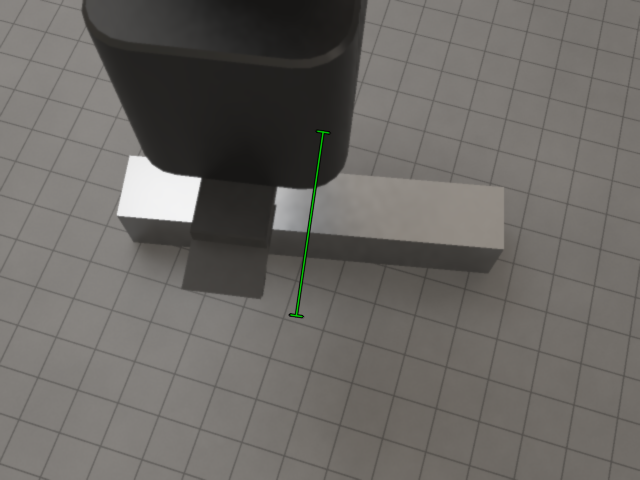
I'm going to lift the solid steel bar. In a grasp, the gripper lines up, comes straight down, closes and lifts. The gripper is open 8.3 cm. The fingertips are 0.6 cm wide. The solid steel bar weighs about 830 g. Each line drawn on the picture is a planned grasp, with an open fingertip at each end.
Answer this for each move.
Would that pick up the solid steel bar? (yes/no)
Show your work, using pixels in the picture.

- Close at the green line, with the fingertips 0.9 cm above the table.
Open fingertips: [296, 315] and [323, 132]
Way in: clear.
The fingers overlap it by 1.8 cm from their tips.
Width at the pads: 2.6 cm
Once gripped, the pads press on it head-on.
Weight: about 830 g
Center of mass: [312, 215], 0.1 cm horizontally from the middle of where it's gripped
The pads can hold that.
Answer: yes
